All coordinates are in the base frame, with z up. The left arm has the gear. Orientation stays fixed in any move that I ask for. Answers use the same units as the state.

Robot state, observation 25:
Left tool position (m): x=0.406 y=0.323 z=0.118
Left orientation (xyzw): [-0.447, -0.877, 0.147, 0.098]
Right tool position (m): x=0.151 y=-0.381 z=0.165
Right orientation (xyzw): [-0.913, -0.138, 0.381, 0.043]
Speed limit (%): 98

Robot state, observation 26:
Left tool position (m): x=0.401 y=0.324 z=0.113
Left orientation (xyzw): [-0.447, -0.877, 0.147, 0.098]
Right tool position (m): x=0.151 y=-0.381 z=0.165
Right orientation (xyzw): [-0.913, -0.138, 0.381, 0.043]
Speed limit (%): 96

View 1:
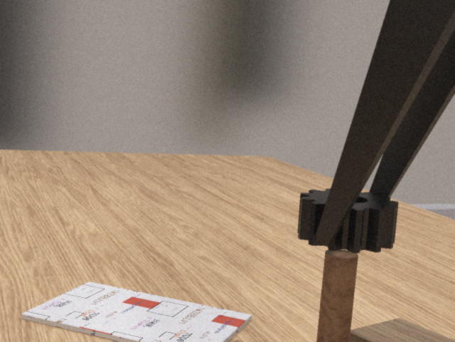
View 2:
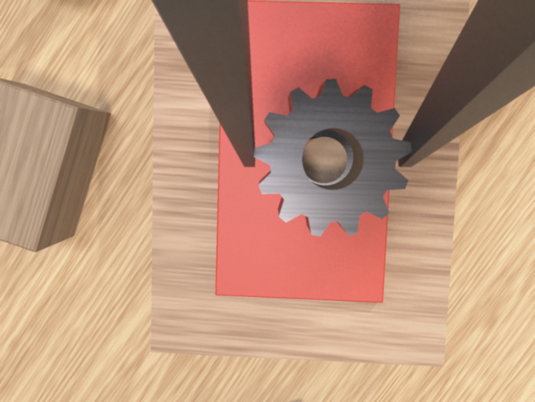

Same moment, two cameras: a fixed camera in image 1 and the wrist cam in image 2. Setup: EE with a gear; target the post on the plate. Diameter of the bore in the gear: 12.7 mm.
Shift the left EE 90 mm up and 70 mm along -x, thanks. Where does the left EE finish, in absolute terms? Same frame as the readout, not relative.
x=0.331 y=0.324 z=0.203
